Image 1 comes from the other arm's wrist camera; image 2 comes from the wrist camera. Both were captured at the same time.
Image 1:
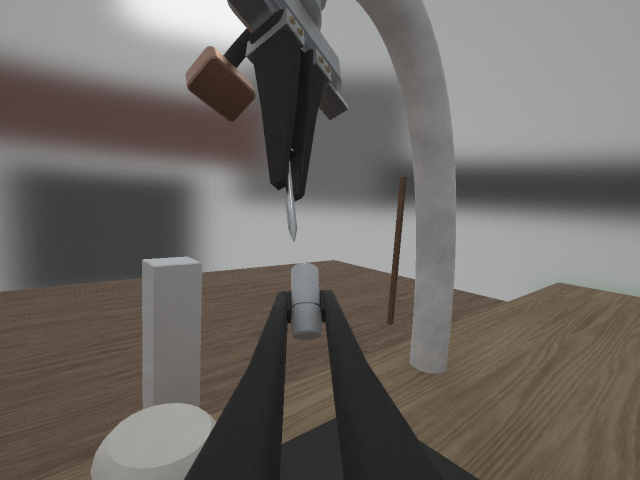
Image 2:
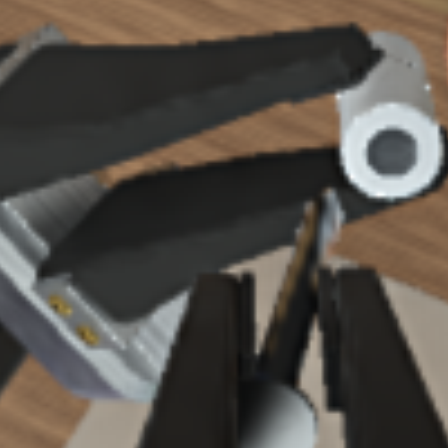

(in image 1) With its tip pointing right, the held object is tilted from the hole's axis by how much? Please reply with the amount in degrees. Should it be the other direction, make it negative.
4

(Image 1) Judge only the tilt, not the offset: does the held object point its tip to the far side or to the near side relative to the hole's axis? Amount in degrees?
6° to the far side

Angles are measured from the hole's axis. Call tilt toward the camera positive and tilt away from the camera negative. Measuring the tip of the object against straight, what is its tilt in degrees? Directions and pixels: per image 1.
-6°

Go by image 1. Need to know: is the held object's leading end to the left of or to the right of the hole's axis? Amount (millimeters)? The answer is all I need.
4.5 mm left

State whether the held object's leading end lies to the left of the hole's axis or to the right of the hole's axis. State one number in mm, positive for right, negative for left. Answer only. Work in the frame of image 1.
-4.5

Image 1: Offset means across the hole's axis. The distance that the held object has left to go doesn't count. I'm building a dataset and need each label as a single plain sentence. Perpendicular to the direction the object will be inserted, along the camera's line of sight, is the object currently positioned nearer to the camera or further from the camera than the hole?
It is positioned nearer to the camera.

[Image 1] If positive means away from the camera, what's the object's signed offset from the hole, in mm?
-6.3 mm

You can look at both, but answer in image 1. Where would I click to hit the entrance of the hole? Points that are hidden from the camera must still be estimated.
(304, 268)

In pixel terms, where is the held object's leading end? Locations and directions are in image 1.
(294, 241)

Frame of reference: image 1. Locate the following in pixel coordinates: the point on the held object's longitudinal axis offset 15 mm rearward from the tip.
(291, 213)

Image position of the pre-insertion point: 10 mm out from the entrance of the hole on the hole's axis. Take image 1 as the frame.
(304, 249)

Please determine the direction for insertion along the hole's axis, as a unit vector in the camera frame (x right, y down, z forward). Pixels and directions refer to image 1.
[0.04, 0.87, -0.50]

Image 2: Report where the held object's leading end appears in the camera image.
(330, 191)

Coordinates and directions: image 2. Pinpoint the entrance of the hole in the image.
(392, 152)

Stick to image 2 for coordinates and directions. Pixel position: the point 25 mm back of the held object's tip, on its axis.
(301, 289)

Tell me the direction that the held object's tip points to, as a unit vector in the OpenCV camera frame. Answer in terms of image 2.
[0.12, -0.32, 0.94]

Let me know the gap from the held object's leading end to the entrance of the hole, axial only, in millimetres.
11.0

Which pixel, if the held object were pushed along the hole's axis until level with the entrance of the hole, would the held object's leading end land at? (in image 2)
(329, 156)

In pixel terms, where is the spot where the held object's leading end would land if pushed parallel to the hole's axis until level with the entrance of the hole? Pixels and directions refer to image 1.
(294, 263)
